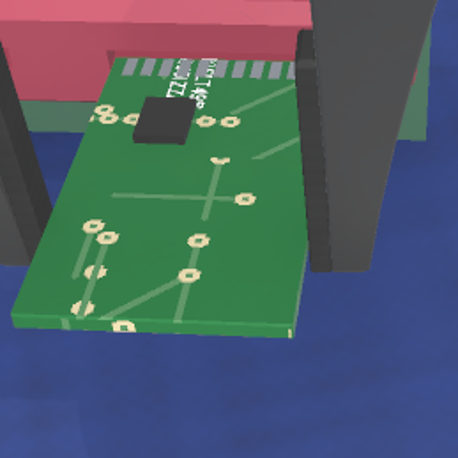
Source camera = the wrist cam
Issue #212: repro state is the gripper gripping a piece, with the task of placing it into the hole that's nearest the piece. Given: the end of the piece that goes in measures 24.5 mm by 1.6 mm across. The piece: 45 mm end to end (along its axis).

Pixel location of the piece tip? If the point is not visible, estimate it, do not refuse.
(226, 65)

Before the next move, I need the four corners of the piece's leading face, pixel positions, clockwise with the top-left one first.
(116, 56), (337, 61), (337, 74), (118, 69)

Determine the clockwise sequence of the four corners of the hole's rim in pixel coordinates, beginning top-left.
(106, 50), (336, 54), (337, 76), (110, 71)

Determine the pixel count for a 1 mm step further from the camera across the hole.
6.9

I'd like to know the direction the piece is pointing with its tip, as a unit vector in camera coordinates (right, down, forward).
[0.08, -0.70, 0.71]

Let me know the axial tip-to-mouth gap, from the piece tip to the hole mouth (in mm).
2.4 mm

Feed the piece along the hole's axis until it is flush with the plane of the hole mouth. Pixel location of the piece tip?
(228, 50)

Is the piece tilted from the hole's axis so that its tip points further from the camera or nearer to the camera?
Further

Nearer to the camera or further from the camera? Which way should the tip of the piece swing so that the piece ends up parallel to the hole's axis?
Nearer

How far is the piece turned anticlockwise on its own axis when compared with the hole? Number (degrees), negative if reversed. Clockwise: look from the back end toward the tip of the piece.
0.8

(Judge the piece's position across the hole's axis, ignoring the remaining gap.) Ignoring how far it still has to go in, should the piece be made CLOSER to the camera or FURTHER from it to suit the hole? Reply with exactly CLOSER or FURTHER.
FURTHER

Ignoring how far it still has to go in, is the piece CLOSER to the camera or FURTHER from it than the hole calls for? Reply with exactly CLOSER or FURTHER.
CLOSER

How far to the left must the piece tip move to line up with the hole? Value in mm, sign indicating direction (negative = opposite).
0.5

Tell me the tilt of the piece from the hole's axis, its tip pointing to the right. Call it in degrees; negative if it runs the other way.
3.7

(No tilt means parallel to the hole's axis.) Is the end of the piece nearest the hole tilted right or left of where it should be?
right

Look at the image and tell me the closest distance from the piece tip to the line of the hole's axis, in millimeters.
2.0 mm
